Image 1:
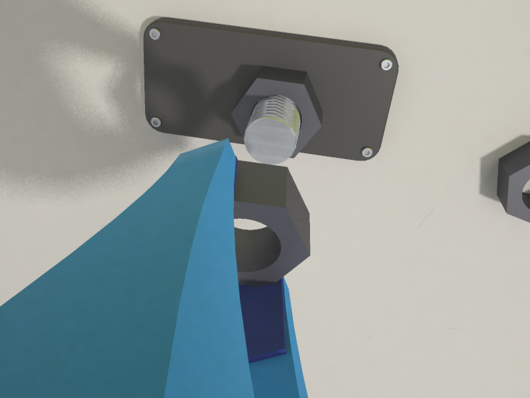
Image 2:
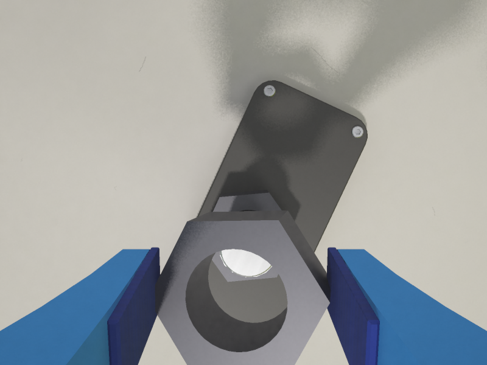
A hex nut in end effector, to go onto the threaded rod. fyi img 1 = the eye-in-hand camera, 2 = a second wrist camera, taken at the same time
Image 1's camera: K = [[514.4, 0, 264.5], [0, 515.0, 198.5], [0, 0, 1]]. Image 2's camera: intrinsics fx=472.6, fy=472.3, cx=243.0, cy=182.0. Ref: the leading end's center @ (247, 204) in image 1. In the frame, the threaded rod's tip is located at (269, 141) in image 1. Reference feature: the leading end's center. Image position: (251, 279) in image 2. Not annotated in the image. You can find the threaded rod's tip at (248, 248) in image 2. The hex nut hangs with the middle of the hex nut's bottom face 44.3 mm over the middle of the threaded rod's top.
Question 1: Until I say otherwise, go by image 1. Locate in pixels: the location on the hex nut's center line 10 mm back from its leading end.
(244, 228)
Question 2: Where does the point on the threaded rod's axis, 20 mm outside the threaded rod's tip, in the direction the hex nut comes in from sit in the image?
(262, 166)
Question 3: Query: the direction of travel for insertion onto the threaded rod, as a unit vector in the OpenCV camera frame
[0.13, -0.50, 0.85]
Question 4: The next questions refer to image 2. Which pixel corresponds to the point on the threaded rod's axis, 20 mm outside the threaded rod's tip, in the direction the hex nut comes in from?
(249, 261)
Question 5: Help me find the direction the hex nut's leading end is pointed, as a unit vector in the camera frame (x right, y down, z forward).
[0.20, -0.05, 0.98]
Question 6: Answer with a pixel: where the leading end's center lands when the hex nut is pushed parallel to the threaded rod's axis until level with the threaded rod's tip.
(248, 244)
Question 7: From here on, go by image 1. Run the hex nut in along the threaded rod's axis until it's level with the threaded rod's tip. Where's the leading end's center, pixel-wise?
(266, 142)
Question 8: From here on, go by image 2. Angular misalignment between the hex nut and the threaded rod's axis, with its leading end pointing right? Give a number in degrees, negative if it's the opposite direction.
11.5
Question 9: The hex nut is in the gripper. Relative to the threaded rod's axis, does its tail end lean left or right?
Left
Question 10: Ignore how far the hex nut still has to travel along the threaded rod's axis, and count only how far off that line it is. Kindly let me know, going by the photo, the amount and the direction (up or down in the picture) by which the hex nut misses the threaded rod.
Up, 1 mm
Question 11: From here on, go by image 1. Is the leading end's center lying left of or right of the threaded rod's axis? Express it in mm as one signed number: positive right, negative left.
-1
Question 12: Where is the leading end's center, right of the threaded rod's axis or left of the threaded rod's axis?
Left
